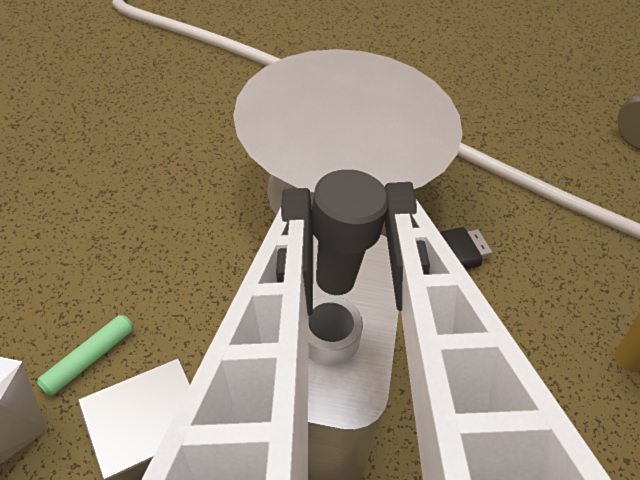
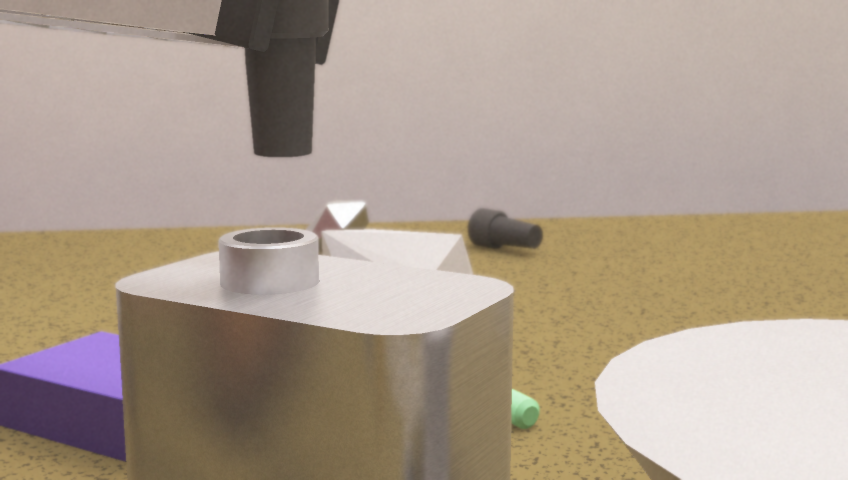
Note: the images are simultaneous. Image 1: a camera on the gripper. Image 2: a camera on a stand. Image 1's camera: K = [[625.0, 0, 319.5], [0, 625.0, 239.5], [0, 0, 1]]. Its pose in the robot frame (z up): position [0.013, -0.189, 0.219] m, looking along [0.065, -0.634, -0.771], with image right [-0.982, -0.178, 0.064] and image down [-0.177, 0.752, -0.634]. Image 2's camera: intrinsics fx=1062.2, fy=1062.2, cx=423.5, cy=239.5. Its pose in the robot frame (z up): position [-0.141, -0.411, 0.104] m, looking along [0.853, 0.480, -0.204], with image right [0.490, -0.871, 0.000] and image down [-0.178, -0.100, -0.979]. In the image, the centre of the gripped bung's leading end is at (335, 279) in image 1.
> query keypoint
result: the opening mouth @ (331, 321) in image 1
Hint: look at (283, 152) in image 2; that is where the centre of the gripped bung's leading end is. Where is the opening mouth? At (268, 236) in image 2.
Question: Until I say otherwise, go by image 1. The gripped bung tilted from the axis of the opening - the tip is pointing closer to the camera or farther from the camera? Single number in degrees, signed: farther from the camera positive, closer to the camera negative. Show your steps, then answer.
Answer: Tip at (335, 279)
30 mm back along its center line: (350, 204)
If it were straight, that would be at (345, 205)
The difference has a component of 1.9 px farther from the camera
At about 3.07 px/mm, that's 1.9 / 3.07 = 0.6 mm
Its top leans asin(0.6 / 30) = 1° that way, so its tip points closer to the camera
Final answer: -1

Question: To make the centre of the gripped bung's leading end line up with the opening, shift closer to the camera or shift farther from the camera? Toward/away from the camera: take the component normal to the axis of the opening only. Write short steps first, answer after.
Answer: Image 1: tip at (335, 279), opening at (331, 321)
Image 2: tip at (283, 152), opening at (268, 236)
Let g be the gap along the axis, d the offset away from image 1's camera, and s the offset to the right in image 1
s ≈ -0.5 mm
In image 1 it looks 11.6 mm out along the axis: 0.53 g + 0.85 d = 11.6
In image 2 it looks 15.5 mm out along the axis: 0.98 g - 0.11 d - 0.16 s = 15.5
Solving: g = 16.1 mm, d = 3.6 mm
Final answer: closer

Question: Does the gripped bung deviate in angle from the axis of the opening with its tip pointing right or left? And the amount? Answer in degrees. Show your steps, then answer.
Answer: Tip at (335, 279)
30 mm back along its center line: (350, 204)
If it were straight, that would be at (345, 205)
The difference has a component of 4.2 px right
At about 4.19 px/mm, that's 4.2 / 4.19 = 1.0 mm
Its top leans asin(1.0 / 30) = 2° that way, so its tip points left
Final answer: left, 2°
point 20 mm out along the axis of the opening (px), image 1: (336, 281)
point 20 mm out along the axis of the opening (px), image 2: (265, 131)
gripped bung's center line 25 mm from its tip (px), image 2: (279, 16)
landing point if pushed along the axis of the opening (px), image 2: (285, 237)
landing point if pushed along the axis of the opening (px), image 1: (330, 311)

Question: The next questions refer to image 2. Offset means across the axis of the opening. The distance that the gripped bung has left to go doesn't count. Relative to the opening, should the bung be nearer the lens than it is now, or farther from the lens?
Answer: Farther

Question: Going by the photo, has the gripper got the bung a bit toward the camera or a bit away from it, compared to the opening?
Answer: A bit toward the camera, 1.6 mm.

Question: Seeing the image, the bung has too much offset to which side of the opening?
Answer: The right

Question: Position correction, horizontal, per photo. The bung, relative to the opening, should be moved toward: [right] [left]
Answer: Left

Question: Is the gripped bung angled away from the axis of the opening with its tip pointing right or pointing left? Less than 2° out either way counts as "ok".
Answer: ok
